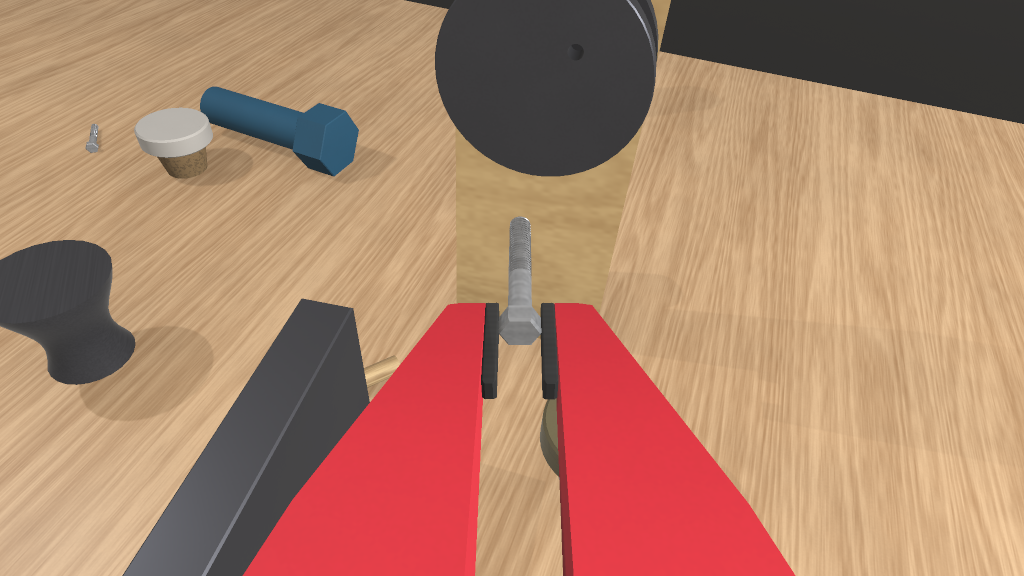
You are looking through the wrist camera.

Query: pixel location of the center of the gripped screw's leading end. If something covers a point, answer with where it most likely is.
(520, 224)
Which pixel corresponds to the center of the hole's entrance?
(575, 52)
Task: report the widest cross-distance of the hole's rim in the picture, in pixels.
17
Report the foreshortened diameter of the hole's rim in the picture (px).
16
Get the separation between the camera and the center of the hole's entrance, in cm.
18.8 cm
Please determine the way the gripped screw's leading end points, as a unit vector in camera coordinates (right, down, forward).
[0.01, -0.70, 0.71]
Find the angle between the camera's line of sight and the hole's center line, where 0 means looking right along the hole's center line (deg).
23
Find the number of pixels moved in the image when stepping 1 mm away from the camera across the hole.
3.6
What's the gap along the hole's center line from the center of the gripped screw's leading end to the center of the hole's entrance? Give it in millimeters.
81 mm
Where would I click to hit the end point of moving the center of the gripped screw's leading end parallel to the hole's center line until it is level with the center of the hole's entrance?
(574, 52)
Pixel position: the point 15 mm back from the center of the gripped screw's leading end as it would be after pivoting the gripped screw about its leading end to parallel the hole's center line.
(503, 276)
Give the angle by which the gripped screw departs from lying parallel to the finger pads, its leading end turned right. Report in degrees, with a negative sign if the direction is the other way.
0
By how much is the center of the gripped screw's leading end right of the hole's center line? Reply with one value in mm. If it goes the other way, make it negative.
0
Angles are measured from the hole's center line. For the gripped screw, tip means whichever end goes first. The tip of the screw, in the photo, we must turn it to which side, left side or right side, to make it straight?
right
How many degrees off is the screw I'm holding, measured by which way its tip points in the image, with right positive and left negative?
-10°
